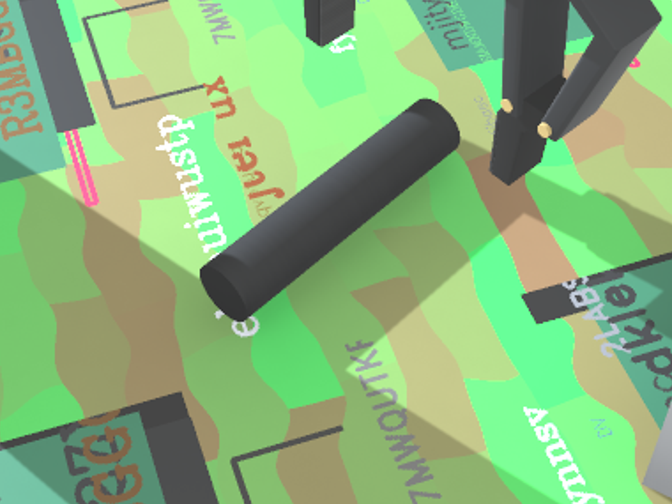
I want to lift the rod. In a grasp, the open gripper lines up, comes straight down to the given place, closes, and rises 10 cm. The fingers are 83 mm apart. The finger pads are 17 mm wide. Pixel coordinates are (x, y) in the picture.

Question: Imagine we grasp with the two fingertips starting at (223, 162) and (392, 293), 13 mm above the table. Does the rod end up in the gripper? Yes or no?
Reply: Yes
